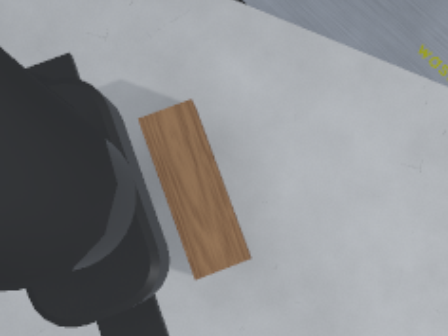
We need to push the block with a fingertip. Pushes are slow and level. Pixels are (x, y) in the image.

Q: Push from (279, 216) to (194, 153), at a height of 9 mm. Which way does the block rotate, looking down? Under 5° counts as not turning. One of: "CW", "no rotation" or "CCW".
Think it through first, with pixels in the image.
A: In the image, it goes mostly left.
The center of mass is at (195, 189).
The push's line passes above the center of mass.
Pushing left, above the center of mass, turns it counterclockwise.
Answer: CCW
